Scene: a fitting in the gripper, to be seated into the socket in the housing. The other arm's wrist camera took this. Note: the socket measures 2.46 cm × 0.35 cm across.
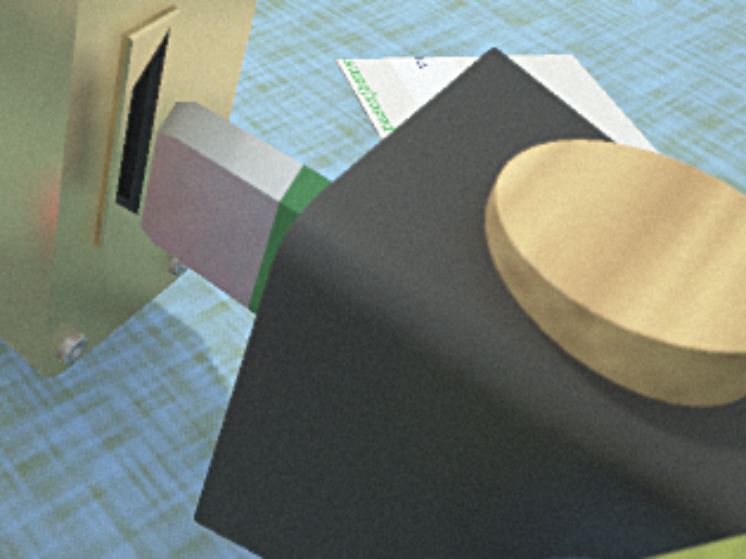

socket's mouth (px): (138, 138)
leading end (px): (155, 176)
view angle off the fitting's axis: 66 deg
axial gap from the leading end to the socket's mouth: 4.3 mm
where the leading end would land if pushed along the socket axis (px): (127, 157)
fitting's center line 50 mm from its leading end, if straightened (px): (583, 455)

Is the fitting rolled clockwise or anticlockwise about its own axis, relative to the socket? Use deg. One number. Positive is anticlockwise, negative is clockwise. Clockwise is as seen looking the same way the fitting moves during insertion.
0

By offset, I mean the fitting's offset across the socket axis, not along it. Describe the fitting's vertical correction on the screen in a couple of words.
Move it up

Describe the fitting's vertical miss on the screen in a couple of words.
Too far down
